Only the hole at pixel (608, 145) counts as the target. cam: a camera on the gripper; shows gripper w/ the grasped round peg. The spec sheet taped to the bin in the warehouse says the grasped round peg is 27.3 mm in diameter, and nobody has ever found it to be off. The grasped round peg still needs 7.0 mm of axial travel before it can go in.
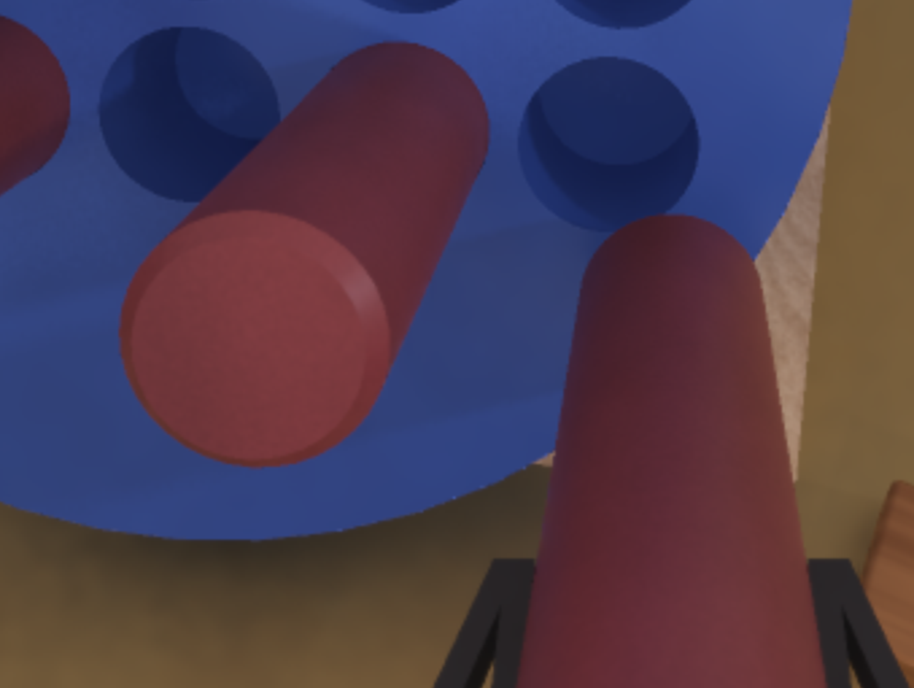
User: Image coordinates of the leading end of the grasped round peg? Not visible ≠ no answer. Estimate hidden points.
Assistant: (671, 296)
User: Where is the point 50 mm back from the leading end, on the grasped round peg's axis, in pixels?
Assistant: (671, 477)
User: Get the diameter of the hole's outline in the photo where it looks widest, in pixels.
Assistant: 181 px
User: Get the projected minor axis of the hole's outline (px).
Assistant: 174 px
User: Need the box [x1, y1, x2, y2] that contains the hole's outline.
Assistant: [518, 56, 699, 231]
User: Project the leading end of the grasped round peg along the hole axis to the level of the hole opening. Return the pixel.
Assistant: (671, 278)
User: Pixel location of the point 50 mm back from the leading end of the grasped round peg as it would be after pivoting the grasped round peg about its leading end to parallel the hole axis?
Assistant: (668, 478)
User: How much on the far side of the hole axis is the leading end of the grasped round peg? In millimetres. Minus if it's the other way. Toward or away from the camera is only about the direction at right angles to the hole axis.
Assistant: 20.3
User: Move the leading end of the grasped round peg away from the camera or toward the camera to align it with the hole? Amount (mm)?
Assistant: toward, 20.3 mm
